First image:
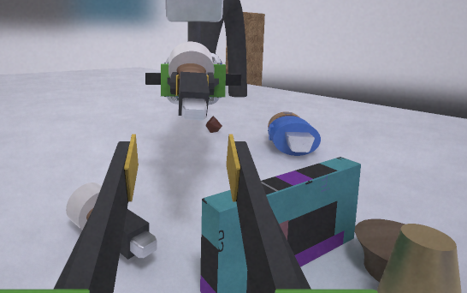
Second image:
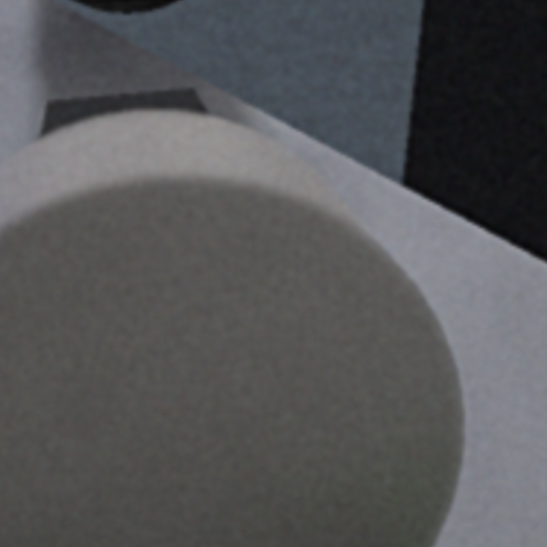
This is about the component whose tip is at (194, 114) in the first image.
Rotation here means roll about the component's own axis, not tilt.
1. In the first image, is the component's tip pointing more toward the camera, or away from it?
toward

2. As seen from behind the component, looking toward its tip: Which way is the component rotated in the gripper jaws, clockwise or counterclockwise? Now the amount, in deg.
counterclockwise, 5°

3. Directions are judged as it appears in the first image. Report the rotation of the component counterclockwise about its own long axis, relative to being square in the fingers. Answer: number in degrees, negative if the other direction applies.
-5

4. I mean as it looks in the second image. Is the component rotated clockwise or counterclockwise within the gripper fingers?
counterclockwise
